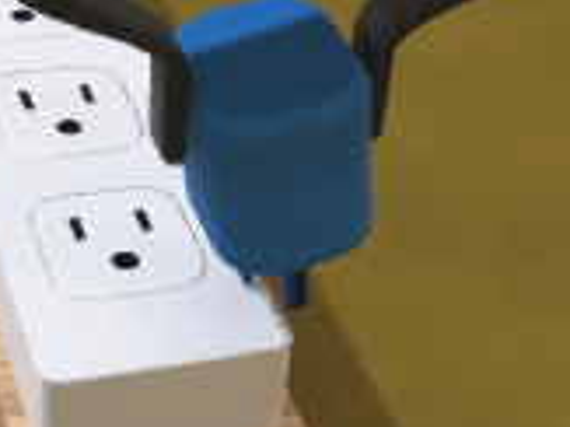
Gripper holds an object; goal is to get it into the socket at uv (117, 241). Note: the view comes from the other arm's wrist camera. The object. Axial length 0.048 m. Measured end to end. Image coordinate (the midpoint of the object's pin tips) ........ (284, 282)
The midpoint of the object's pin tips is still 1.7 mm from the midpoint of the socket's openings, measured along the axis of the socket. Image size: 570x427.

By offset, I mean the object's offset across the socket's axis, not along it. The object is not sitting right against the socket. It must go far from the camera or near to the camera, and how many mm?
Far from the camera, by 10.3 mm.
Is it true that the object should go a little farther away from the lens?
Yes
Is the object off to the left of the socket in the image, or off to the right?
It's off to the right.
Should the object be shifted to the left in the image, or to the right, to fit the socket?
It should be shifted to the left.
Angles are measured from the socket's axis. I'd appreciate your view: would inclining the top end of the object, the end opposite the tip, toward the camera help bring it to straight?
No
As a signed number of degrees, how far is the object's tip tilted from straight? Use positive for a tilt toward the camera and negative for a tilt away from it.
-3°
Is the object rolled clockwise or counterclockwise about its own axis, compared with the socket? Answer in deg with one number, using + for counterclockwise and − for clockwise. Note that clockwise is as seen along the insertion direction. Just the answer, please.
1
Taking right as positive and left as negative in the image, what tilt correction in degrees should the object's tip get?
-9°
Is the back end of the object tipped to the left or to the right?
left
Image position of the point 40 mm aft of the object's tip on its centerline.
(268, 97)
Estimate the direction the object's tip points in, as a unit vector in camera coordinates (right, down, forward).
[0.09, 0.65, 0.75]
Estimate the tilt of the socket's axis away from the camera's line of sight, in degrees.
52°
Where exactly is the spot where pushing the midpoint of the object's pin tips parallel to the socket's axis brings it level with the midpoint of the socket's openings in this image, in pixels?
(283, 289)
